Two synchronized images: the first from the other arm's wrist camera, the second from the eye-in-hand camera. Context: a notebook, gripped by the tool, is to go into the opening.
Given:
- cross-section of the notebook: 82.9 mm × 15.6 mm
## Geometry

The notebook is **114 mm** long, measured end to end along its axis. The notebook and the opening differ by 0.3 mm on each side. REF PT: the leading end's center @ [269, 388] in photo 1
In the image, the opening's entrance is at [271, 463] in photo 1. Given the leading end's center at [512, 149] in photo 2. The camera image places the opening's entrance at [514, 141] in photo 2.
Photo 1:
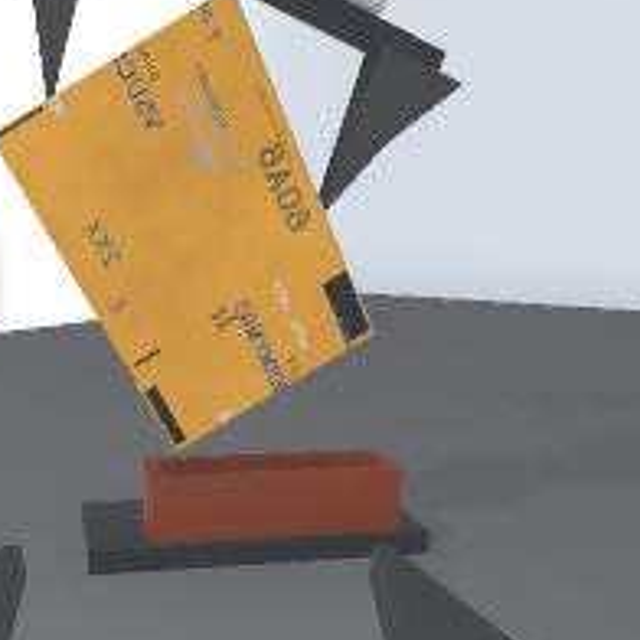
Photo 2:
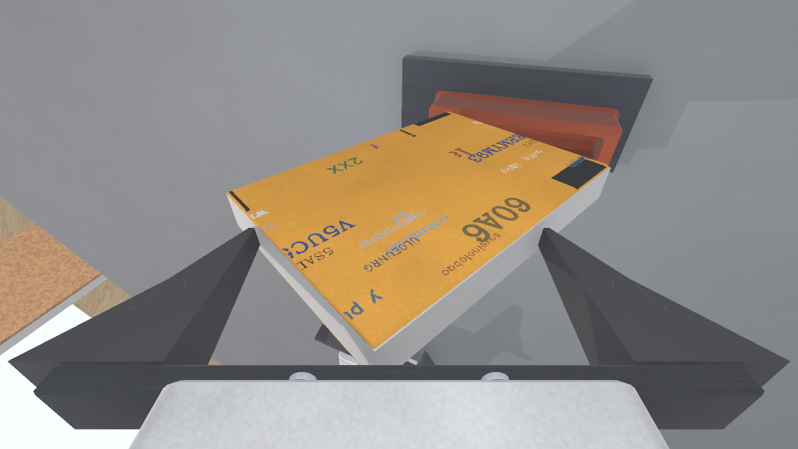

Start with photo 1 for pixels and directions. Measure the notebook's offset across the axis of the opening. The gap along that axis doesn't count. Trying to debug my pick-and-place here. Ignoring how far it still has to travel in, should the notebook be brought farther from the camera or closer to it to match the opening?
Closer

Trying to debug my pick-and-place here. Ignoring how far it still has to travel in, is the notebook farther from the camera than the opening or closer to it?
Farther

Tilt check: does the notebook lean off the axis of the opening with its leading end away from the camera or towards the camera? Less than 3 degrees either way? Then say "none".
Away

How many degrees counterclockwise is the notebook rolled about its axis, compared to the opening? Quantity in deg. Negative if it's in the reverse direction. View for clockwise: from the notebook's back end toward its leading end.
+1

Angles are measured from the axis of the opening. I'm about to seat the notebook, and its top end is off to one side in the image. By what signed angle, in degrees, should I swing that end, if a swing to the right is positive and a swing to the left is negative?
28°

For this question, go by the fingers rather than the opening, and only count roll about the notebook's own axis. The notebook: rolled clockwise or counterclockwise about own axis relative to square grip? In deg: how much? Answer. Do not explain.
Counterclockwise, 1 degree

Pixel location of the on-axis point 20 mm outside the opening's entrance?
[274, 410]

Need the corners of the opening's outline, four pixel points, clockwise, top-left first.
[158, 461], [368, 453], [385, 465], [164, 475]

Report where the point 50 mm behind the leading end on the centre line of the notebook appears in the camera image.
[206, 262]

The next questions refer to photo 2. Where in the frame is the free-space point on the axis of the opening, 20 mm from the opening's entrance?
[511, 157]

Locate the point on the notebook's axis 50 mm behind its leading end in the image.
[438, 188]

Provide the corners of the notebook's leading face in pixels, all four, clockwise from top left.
[446, 111], [610, 166], [597, 198], [444, 137]

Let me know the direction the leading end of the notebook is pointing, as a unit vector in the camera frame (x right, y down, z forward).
[0.74, -0.42, 0.52]

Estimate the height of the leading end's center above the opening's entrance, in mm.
27 mm

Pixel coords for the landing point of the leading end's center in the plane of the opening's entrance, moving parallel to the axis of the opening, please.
[516, 128]

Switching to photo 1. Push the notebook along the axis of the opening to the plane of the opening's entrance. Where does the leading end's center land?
[265, 458]

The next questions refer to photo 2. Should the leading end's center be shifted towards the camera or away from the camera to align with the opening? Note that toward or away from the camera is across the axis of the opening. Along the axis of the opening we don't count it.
Away

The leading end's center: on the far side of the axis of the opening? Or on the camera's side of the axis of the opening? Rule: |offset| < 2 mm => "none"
Camera's side
